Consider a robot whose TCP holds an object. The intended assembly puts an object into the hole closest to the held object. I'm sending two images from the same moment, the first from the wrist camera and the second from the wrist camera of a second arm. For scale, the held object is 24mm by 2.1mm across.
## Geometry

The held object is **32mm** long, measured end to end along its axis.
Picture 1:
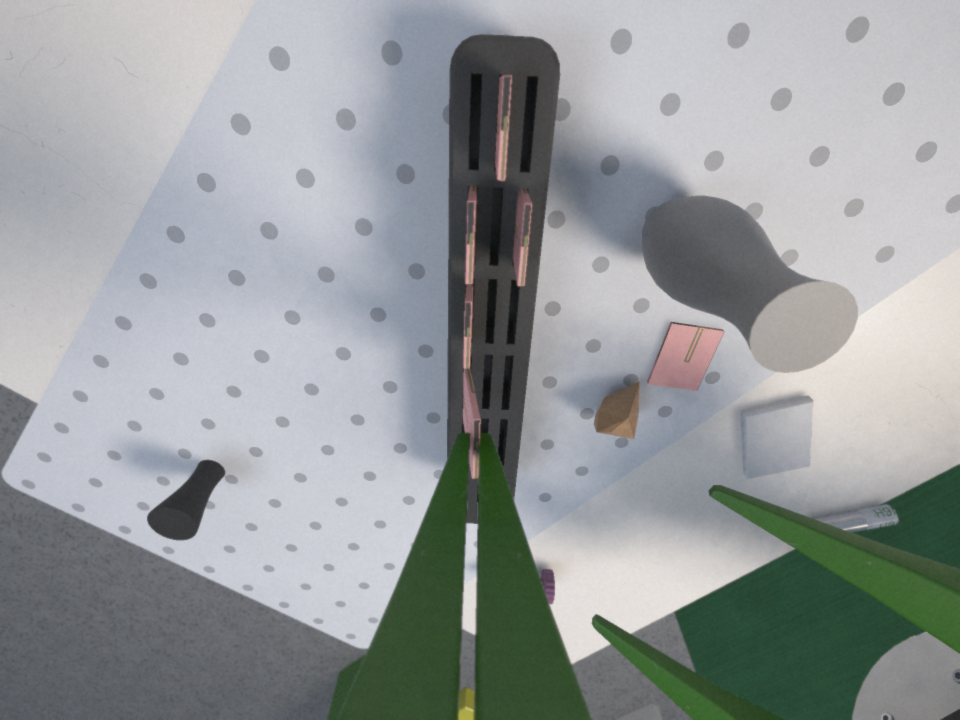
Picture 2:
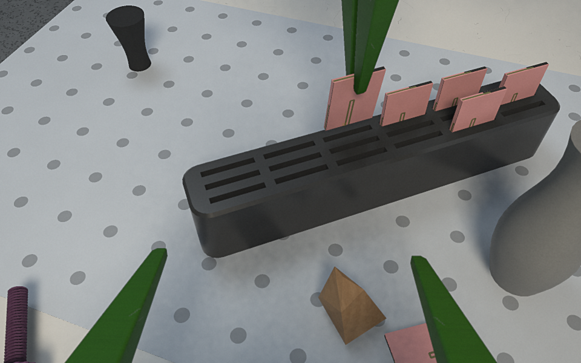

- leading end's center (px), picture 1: [466, 393]
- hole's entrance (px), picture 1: [466, 382]
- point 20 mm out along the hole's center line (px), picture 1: [465, 413]
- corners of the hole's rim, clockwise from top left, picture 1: [463, 353], [472, 353], [470, 408], [462, 408]
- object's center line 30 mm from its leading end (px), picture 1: [475, 446]
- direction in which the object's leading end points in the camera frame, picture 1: [-0.12, -0.49, 0.86]
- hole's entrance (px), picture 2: [347, 133]
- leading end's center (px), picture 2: [348, 122]
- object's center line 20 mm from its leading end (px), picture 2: [354, 93]
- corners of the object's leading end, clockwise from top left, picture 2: [323, 127], [370, 114], [372, 117], [325, 130]
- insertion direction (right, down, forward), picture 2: [0.01, 0.63, 0.77]
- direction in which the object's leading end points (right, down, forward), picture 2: [-0.05, 0.53, 0.84]
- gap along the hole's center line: 7 mm
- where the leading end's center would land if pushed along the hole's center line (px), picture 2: [346, 133]
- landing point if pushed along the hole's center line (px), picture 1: [466, 382]

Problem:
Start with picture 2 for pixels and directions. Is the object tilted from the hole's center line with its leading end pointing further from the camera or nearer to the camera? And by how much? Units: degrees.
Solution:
further, 6°

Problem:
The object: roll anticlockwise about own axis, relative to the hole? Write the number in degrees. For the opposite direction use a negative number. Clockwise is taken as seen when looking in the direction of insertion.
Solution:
1

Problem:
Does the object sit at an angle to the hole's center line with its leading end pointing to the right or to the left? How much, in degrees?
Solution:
left, 4°

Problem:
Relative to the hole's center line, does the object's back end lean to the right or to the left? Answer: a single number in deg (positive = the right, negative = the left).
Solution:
4

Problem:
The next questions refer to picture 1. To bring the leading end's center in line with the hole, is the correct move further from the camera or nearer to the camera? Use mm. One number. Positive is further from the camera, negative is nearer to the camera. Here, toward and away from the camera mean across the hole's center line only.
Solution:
0
